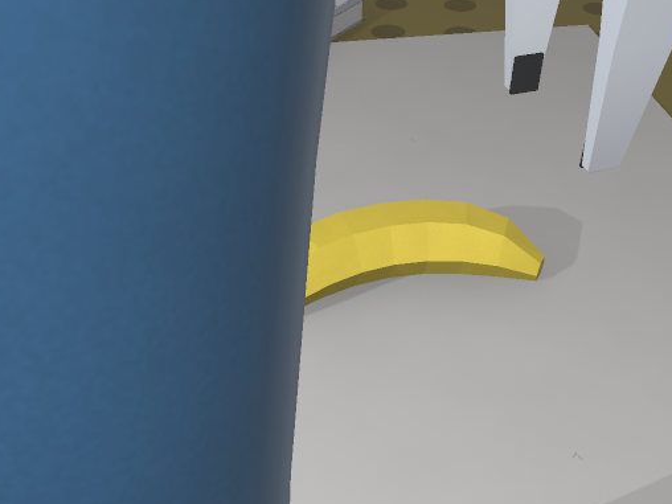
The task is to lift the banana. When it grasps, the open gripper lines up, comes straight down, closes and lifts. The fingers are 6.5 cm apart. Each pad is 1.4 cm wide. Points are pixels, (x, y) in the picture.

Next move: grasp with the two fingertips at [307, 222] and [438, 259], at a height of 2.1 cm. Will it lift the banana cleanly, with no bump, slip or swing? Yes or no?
No
